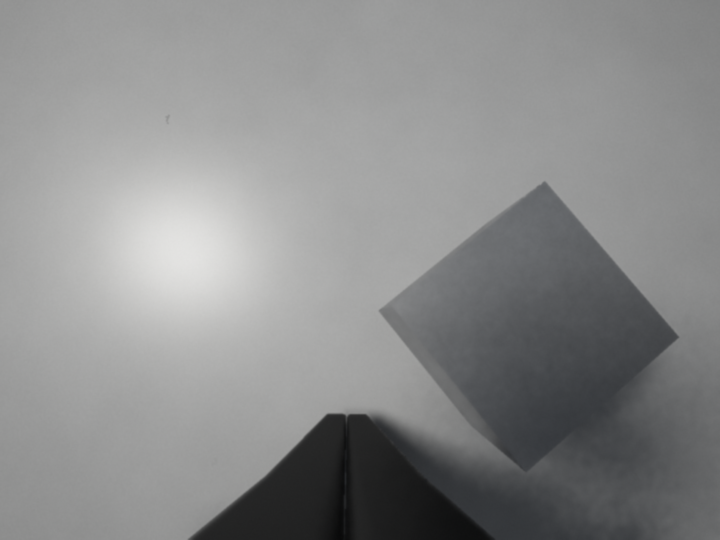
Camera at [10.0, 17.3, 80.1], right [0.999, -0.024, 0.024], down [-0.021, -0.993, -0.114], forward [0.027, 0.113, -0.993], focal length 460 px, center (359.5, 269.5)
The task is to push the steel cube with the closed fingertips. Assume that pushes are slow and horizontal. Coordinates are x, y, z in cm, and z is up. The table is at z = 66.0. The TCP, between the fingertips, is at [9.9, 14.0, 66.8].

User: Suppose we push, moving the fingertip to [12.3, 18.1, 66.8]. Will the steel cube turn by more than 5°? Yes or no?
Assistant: Yes

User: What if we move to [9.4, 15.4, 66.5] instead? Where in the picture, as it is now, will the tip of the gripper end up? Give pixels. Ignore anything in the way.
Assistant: [328, 388]

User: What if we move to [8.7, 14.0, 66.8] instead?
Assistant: [302, 439]
